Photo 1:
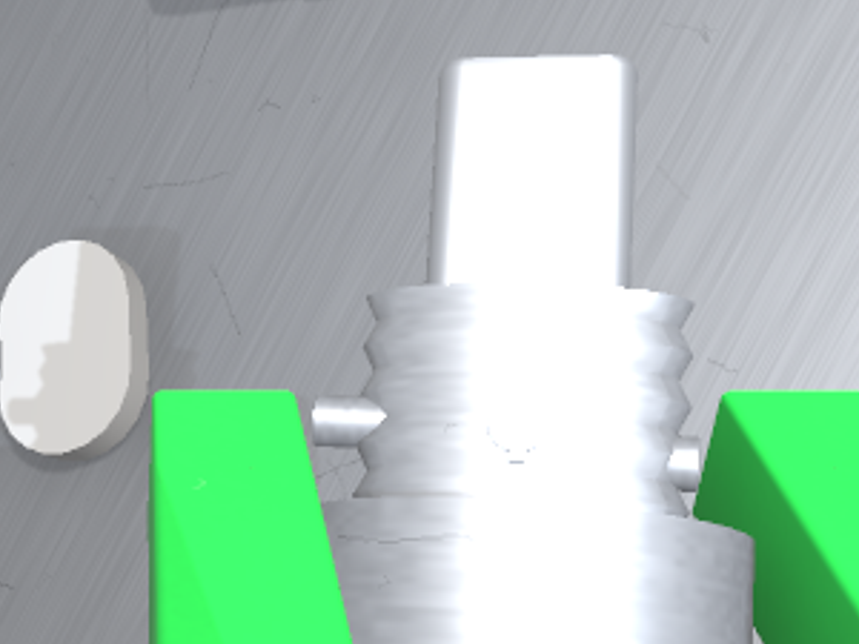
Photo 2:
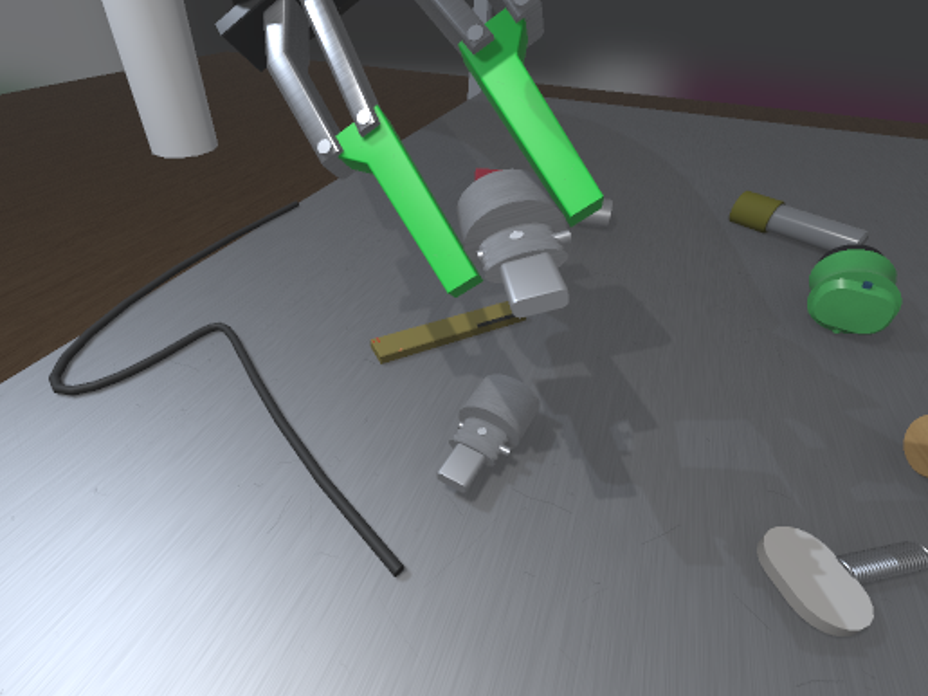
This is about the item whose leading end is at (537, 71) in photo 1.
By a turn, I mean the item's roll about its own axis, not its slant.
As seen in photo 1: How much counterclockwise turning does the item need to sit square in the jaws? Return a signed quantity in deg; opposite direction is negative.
-17

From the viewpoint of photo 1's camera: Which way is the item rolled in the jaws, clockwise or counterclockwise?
Counterclockwise

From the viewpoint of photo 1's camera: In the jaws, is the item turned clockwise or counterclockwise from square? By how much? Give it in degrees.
Counterclockwise, 17°
